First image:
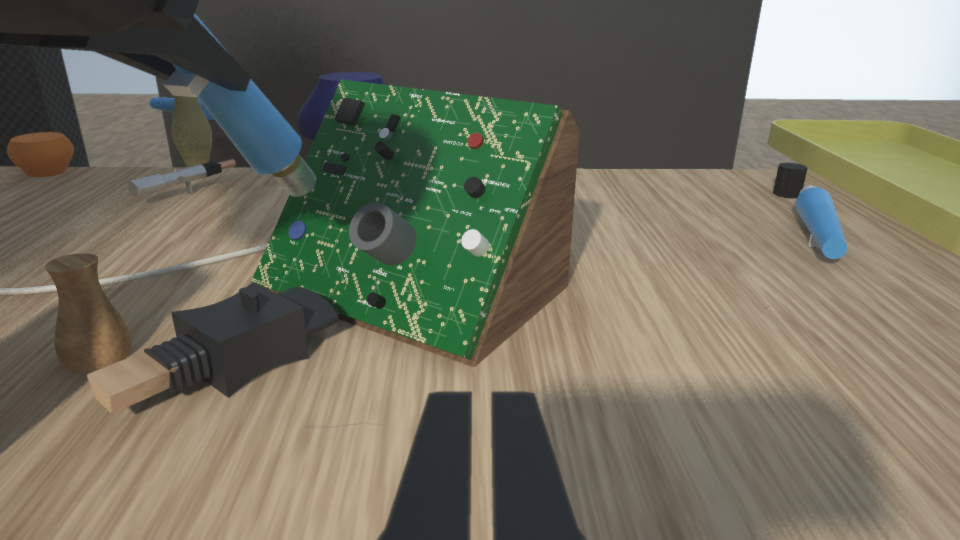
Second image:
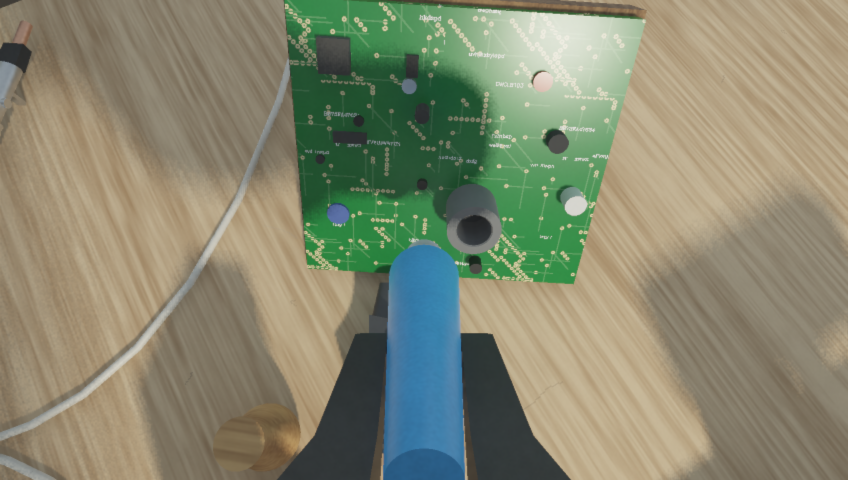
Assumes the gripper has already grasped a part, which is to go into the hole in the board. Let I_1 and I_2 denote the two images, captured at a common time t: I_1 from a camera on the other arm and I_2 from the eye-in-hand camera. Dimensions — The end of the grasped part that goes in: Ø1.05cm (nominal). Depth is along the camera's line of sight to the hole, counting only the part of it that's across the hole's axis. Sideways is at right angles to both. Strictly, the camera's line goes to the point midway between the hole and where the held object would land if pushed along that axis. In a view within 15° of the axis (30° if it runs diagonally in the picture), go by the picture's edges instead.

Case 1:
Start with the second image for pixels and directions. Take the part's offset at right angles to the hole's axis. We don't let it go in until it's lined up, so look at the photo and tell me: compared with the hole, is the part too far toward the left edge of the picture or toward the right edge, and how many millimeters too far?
Toward the left edge, 15.1 mm

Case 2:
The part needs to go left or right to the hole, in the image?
Right

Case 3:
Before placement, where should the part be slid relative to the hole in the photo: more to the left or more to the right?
It should be slid more to the right.

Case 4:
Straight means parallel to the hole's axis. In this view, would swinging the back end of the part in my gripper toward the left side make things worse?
No

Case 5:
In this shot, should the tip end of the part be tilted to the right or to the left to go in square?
It should be tilted to the right.

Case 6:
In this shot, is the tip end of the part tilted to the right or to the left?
It's tilted to the left.

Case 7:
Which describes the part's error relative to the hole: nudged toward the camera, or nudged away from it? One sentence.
It's nudged toward the camera.

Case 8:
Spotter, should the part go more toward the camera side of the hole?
No

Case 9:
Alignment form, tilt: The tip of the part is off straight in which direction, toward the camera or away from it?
The tip is off straight by 14° away from the camera.
